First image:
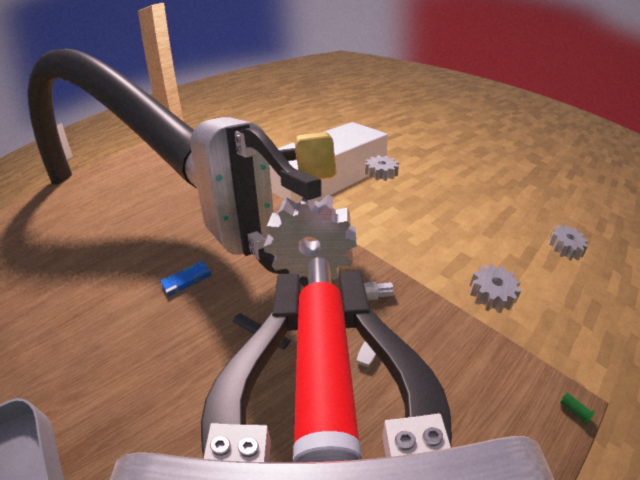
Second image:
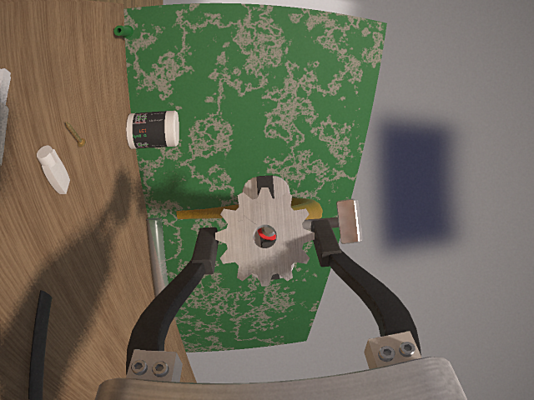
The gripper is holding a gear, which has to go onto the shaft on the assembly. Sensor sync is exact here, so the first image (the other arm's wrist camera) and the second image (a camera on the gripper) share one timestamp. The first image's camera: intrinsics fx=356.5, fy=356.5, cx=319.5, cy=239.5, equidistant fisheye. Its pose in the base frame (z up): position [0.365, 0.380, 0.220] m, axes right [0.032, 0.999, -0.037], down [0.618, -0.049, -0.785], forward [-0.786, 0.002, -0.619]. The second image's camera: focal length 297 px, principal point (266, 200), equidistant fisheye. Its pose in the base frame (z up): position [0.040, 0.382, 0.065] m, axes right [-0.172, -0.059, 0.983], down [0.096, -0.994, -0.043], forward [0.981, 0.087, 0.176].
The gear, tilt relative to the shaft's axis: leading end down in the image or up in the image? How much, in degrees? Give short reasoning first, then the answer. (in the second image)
Leading end at (265, 237)
10 mm back along its center line: (264, 237)
If it were straight, that would be at (264, 238)
The difference has a component of 1.5 px up in the image
At about 1.81 px/mm, that's 1.5 / 1.81 = 0.8 mm
Its back end leans asin(0.8 / 10) = 5° that way, so its leading end points down in the image
Final answer: Down, 5°
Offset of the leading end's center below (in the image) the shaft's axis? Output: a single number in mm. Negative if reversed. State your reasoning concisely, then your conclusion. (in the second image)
Leading end at (265, 237), shaft at (269, 228)
Gap along the axis ≈ 23.8 mm
Pushed straight on, it lands at (265, 236)
Its miss has a component of 7.5 px down in the image
Scale that way ≈ 1.5 px/mm
Offset = 7.5 / 1.5 = 5.0 mm
Final answer: 5.0
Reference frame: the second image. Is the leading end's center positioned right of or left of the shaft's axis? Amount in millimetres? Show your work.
Leading end at (265, 237), shaft at (269, 228)
Gap along the axis ≈ 23.8 mm
Pushed straight on, it lands at (265, 236)
Its miss has a component of 3.7 px left
Scale that way ≈ 1.51 px/mm
Offset = 3.7 / 1.51 = 2.5 mm
Final answer: Left, 2.5 mm
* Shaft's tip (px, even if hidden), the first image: (318, 264)
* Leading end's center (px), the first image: (309, 246)
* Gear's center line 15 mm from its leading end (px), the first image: (311, 234)
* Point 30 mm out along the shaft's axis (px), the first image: (317, 236)
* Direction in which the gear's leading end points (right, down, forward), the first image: [-0.06, 0.48, -0.87]
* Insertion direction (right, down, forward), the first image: [0.02, 0.47, -0.88]
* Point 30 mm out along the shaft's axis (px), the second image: (269, 229)
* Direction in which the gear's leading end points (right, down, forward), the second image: [0.00, 0.17, 0.99]
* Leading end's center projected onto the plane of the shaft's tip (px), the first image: (309, 269)
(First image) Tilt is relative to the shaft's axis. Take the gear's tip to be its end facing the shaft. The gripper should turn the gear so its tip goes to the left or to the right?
So the tip goes to the right.
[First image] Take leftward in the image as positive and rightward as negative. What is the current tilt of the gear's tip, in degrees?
5°
